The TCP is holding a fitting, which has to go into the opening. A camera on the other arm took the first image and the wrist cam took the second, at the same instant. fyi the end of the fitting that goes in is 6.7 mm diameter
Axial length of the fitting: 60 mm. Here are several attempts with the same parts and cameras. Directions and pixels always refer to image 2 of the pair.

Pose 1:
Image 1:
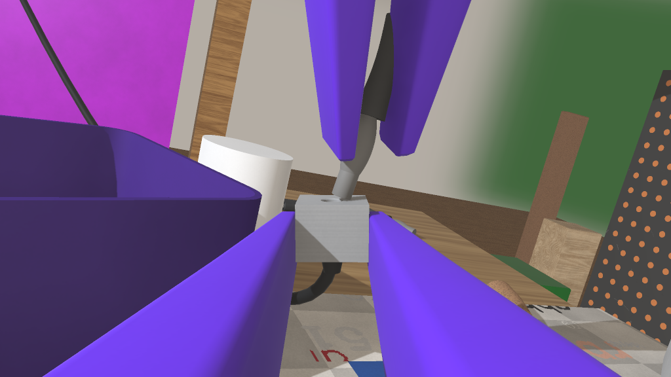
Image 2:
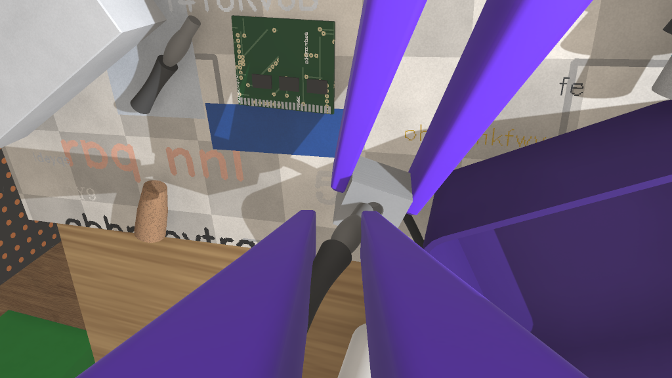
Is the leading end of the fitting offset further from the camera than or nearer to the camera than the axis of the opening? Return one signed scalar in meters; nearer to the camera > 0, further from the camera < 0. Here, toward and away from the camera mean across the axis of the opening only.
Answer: 0.001

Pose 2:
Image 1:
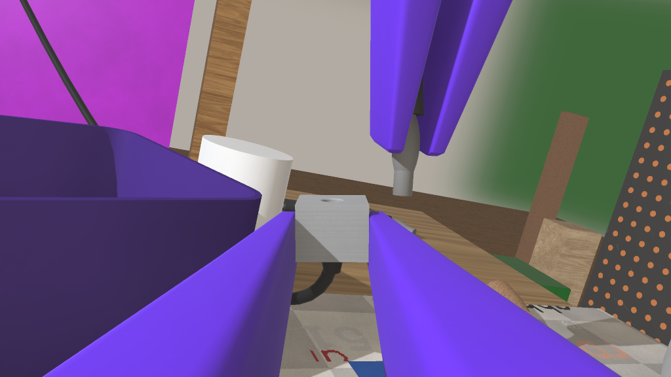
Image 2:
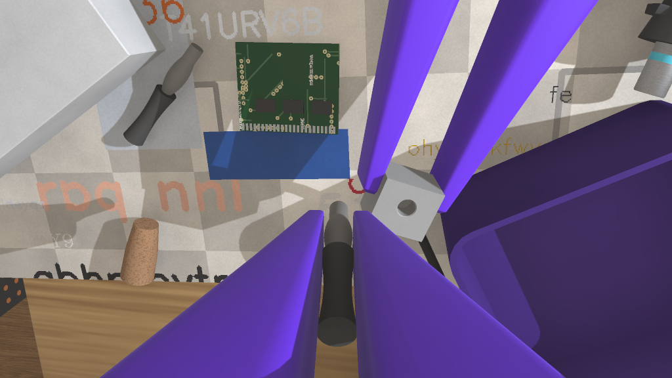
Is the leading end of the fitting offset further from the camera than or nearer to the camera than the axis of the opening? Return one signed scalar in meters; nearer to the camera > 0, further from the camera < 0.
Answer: 0.008

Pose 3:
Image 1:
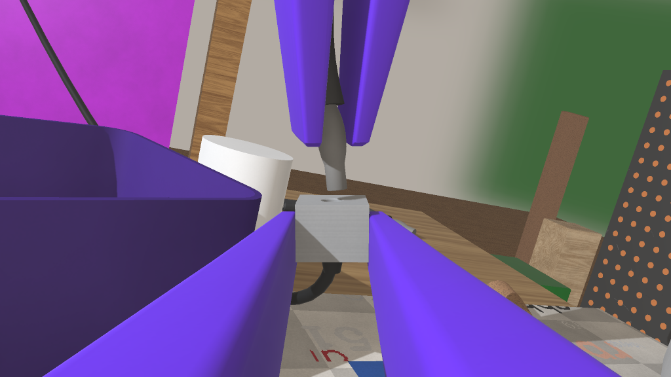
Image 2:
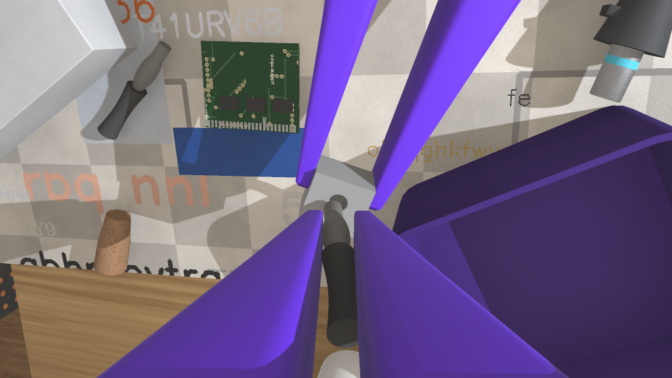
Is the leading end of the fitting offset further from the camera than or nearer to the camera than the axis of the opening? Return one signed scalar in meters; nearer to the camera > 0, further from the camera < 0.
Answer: 0.000

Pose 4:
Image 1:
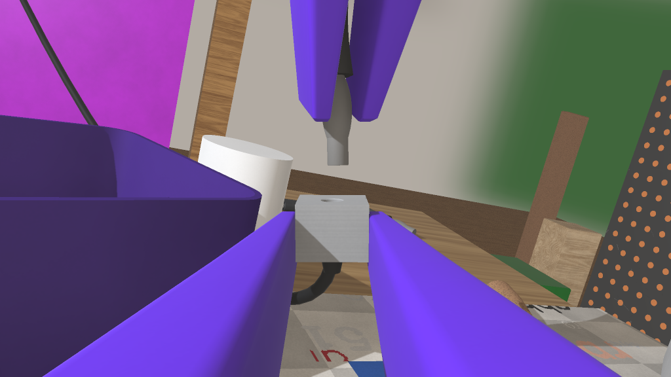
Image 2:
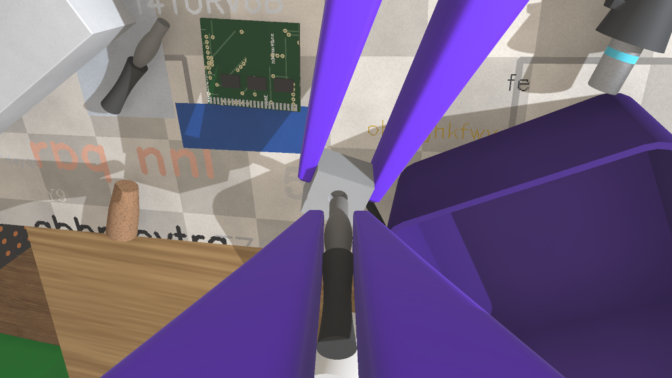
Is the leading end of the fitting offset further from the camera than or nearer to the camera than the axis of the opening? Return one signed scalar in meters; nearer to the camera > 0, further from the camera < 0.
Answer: 0.007
